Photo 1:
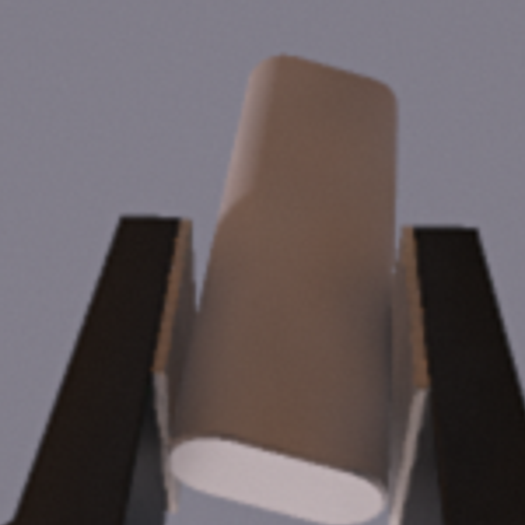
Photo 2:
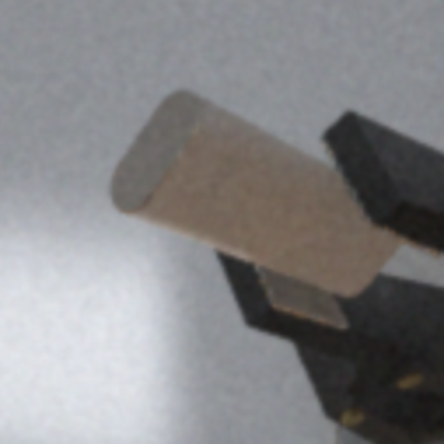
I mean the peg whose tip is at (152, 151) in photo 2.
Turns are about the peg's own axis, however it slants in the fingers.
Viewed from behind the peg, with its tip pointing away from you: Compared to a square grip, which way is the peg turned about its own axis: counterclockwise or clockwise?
Clockwise
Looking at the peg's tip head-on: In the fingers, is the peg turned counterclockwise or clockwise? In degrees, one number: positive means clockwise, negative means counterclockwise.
-15.1
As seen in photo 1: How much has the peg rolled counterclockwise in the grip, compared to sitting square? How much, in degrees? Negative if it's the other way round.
-15.1
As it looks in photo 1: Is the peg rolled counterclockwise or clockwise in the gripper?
Clockwise
